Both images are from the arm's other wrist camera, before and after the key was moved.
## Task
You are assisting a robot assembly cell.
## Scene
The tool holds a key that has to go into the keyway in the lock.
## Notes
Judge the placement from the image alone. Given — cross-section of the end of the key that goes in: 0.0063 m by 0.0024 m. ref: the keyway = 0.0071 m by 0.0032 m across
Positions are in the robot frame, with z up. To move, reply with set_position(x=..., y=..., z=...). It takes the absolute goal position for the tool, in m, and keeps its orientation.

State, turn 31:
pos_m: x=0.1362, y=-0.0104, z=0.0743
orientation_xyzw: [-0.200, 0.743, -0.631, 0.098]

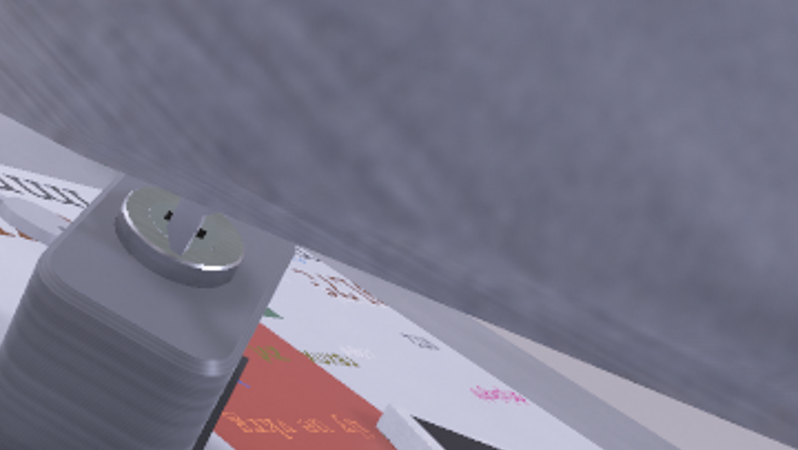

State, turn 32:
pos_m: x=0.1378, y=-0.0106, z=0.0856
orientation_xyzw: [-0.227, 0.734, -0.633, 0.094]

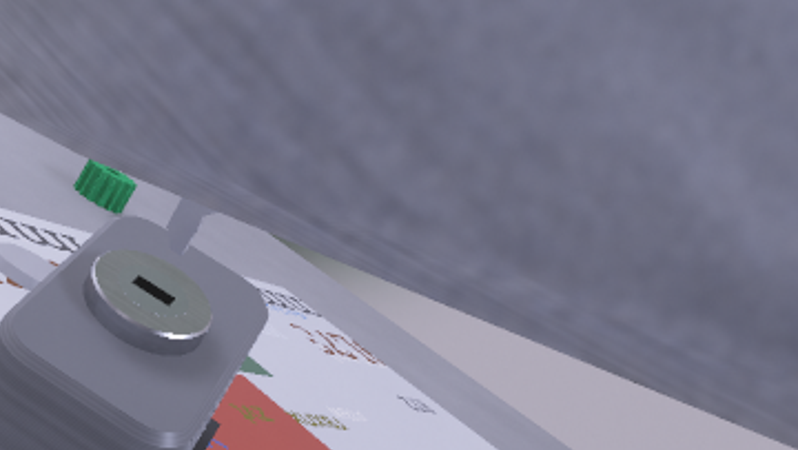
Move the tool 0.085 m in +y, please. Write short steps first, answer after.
Now at x=0.1378, y=-0.0106, z=0.0856
Move by x=0.0000, y=0.0850, z=0.0000
x: 0.1378 + 0.0000 = 0.1378
y: -0.0106 + 0.0850 = 0.0744
z: 0.0856 + 0.0000 = 0.0856
Final answer: set_position(x=0.1378, y=0.0744, z=0.0856)
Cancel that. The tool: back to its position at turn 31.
set_position(x=0.1362, y=-0.0104, z=0.0743)
